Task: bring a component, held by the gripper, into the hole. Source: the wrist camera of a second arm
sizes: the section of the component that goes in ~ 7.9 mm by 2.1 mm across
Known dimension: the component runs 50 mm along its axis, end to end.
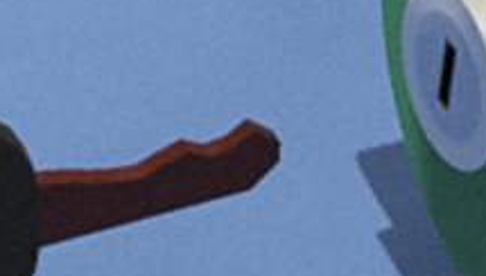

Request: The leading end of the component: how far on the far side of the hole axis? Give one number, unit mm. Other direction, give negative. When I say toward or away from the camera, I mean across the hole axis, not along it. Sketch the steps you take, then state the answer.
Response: Leading end at (276, 145), hole at (447, 75)
Gap along the axis ≈ 19.0 mm
Pushed straight in, it lands at (438, 103)
Its miss has a component of 15.3 px further from the camera
Scale that way ≈ 4.24 px/mm
Offset = 15.3 / 4.24 = 3.6 mm
Final answer: 3.6

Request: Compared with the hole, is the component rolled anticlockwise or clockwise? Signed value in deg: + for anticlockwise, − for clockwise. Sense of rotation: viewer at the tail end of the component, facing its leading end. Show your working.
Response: Across its leading end, its midline runs from (275, 155) to (276, 136)
Matched to the hole, that would run from (275, 154) to (277, 136)
So it's rolled about 2° anticlockwise
Final answer: 2

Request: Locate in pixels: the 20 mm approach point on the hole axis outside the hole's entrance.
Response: (273, 119)
